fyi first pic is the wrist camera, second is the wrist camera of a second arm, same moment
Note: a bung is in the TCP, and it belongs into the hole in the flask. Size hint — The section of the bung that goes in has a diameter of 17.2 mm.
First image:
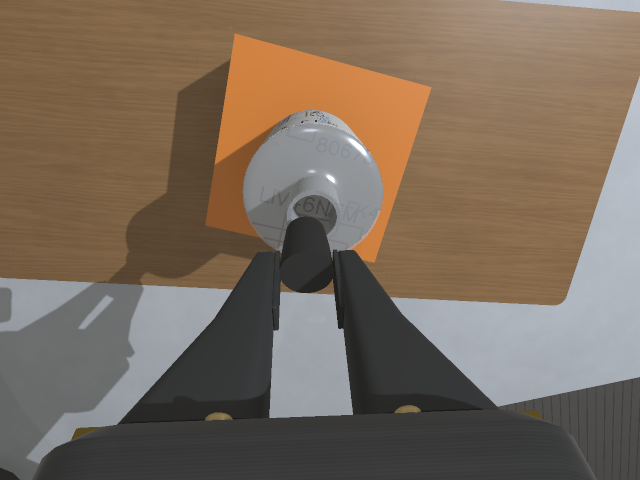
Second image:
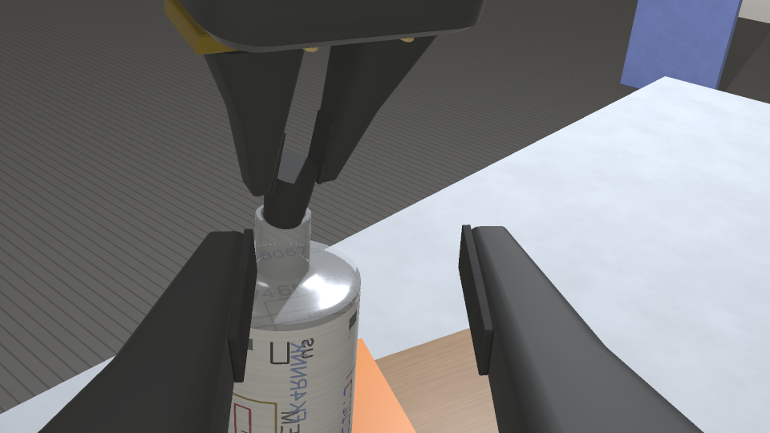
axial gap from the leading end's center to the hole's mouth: 2 mm
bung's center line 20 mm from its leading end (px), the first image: (306, 267)
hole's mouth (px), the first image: (313, 217)
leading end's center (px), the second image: (282, 215)
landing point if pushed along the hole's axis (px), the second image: (282, 220)
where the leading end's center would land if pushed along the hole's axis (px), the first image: (305, 231)
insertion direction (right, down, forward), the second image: [-0.07, 0.88, 0.47]
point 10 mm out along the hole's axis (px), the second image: (283, 189)

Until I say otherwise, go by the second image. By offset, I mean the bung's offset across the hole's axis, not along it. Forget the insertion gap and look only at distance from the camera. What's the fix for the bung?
Move it away from the camera.

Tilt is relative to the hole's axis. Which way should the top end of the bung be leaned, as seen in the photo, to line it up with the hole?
Left

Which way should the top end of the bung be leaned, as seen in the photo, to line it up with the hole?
Left

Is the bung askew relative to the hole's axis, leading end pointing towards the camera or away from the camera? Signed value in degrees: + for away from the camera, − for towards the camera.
+12.5

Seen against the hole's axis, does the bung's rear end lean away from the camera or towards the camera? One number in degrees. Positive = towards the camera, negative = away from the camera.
+12.5
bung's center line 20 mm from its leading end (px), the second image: (291, 174)
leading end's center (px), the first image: (305, 232)
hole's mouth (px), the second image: (283, 212)

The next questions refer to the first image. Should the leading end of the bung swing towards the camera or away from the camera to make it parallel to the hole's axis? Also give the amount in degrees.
away, 15.0°

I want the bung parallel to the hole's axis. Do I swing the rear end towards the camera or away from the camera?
towards
